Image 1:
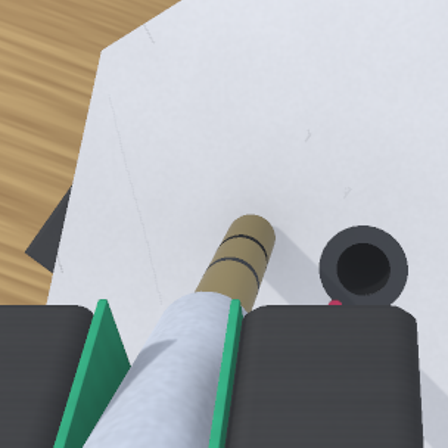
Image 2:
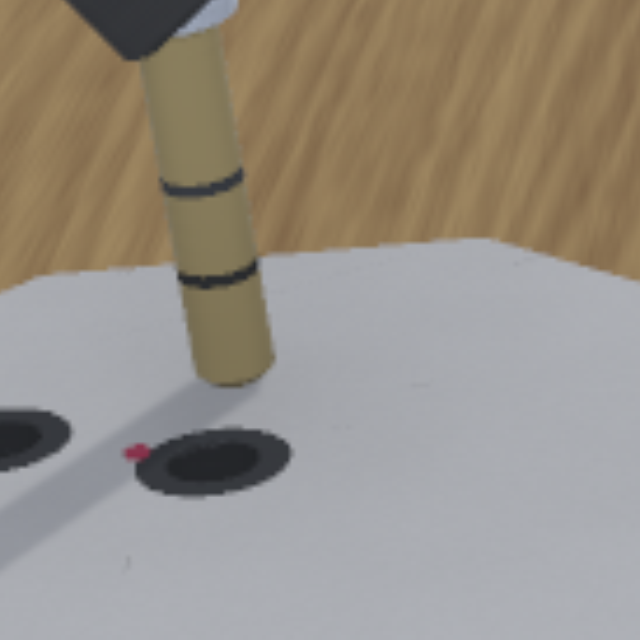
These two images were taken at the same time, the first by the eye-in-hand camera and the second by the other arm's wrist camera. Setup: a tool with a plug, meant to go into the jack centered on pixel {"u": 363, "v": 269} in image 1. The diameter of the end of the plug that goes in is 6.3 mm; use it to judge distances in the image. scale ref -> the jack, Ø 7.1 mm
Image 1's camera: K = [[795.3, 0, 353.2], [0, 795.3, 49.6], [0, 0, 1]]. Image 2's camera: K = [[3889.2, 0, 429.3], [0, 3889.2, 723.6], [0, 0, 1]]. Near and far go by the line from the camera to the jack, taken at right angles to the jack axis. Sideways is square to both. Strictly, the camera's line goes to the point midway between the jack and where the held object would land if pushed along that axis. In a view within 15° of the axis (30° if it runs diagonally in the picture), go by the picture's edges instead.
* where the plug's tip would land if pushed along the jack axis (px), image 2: [237, 378]
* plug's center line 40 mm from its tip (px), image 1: [181, 396]
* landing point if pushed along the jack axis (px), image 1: [252, 234]
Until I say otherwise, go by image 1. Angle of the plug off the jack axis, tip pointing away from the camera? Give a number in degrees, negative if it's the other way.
-1
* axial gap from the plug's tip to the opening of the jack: 0.3 mm
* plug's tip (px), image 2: [236, 375]
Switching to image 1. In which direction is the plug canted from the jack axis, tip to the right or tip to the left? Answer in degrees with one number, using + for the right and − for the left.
-3
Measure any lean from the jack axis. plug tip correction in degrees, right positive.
3
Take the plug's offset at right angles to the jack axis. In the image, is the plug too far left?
Yes
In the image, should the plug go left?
No
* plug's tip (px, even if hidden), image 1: [252, 235]
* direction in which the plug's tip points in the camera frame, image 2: [0.13, 0.85, 0.52]
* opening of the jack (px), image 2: [213, 462]
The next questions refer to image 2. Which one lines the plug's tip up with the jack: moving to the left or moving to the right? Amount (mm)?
left, 2.7 mm
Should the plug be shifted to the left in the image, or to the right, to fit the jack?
It should be shifted to the left.
